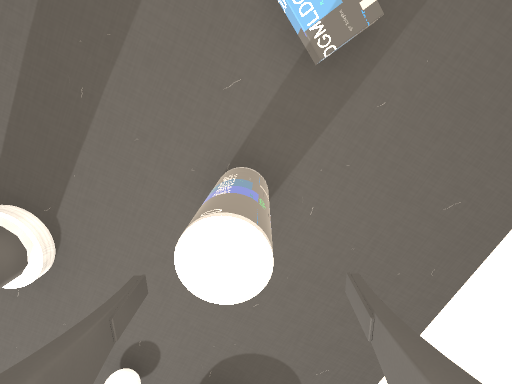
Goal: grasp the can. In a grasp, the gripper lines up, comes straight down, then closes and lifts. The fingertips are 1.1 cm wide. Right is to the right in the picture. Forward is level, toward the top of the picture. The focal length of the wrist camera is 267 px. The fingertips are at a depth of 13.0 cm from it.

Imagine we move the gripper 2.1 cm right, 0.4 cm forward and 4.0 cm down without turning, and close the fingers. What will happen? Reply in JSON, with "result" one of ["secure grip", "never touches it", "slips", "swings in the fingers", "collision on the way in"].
{"result": "collision on the way in"}
